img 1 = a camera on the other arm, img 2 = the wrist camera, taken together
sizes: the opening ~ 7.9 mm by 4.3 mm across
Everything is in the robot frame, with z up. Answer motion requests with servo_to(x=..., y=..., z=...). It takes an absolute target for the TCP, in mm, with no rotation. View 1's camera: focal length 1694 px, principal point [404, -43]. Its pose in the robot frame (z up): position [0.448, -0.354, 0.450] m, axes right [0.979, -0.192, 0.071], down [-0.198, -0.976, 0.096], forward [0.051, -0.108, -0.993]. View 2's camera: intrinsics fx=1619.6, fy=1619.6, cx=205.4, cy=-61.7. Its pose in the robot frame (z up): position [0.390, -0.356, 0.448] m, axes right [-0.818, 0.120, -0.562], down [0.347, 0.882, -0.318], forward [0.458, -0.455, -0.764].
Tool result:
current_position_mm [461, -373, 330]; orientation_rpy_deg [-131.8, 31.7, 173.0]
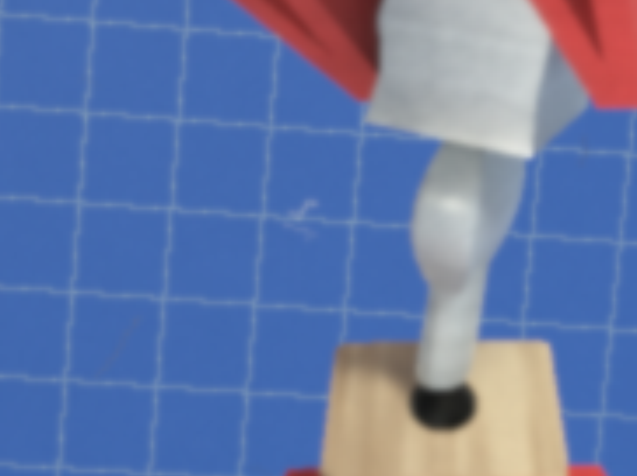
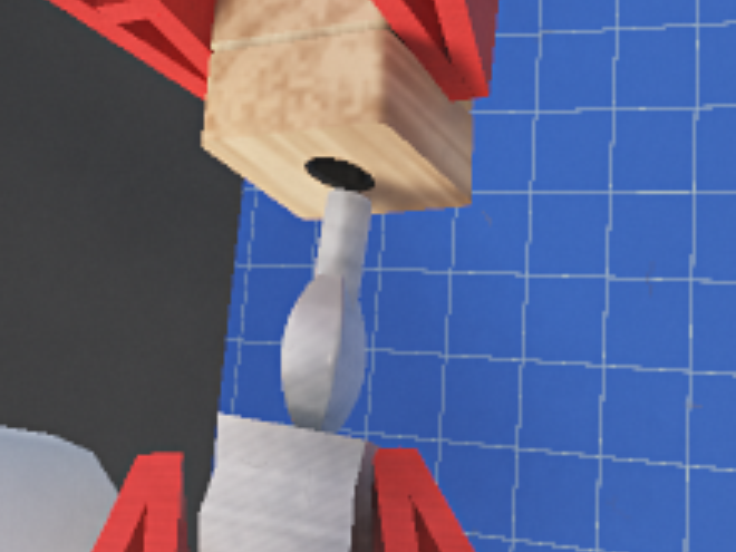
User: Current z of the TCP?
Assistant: 330

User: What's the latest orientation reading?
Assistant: [-131.8, 31.7, 173.0]
